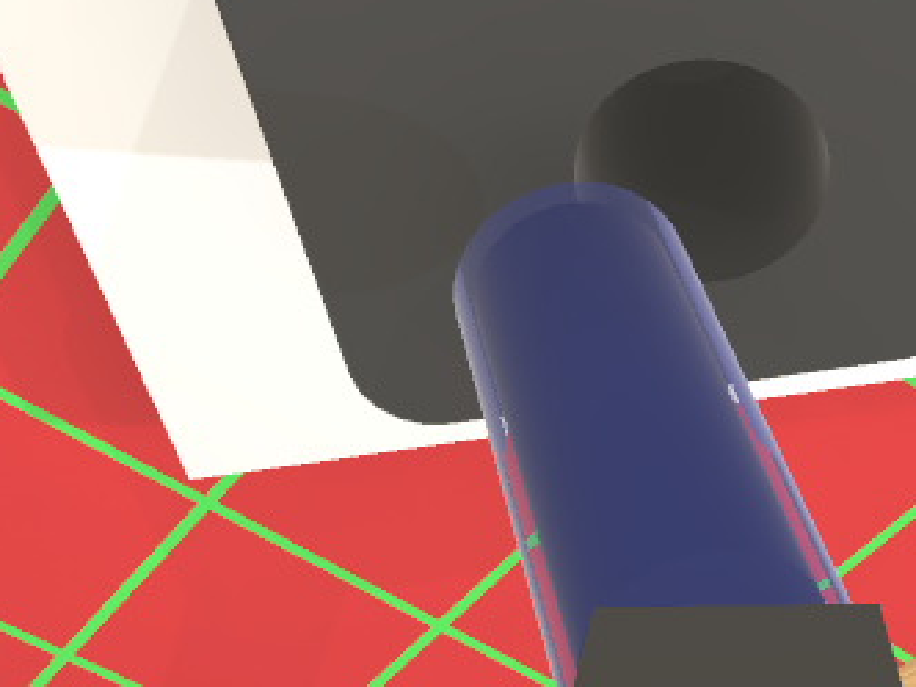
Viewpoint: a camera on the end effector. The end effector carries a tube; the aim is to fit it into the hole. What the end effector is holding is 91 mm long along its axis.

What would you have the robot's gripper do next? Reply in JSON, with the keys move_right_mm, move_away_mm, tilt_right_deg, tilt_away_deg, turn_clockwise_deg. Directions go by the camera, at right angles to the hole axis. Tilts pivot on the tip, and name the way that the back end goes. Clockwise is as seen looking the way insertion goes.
{"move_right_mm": 12.9, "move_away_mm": -4.4, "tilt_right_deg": -11, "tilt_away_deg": 3, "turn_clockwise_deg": 0}

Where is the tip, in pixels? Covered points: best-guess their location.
(570, 282)

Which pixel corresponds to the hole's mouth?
(702, 176)

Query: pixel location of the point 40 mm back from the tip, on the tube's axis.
(669, 552)

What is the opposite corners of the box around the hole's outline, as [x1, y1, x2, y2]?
[574, 59, 829, 282]

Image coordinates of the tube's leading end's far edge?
(577, 369)

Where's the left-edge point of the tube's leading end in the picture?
(465, 296)

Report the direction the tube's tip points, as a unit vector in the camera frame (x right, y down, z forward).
[-0.28, -0.62, 0.73]

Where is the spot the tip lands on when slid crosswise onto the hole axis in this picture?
(708, 238)

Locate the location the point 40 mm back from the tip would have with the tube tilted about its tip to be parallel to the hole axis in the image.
(568, 582)

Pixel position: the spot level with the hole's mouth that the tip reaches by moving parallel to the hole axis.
(571, 219)
